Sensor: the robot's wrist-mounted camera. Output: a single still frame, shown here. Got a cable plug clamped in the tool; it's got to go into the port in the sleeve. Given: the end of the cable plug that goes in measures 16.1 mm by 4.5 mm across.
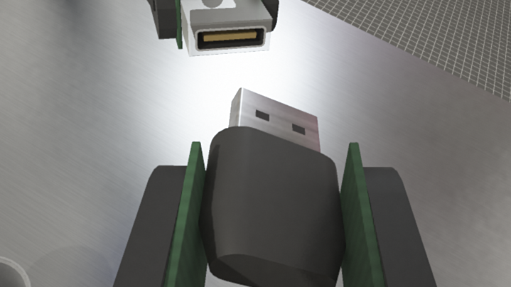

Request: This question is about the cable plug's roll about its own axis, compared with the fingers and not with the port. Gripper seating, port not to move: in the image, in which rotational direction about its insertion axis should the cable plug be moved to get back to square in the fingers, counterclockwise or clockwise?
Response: Counterclockwise
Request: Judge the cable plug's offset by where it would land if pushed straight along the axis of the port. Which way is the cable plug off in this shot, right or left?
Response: It's off to the right.
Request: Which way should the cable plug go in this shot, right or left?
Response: It should go left.
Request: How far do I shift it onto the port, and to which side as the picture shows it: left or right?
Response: 2.0 mm to the left
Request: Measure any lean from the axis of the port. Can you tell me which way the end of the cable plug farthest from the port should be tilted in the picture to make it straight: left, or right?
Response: Right
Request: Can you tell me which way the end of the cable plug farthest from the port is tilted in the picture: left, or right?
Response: Left
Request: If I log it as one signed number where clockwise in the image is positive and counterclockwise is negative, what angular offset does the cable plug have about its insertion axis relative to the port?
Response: 21°
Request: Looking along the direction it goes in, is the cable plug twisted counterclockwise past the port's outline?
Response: No.
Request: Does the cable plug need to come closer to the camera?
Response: No.
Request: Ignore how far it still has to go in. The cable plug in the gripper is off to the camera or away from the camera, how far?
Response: To the camera, 1.3 mm.
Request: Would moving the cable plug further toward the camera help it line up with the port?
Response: No
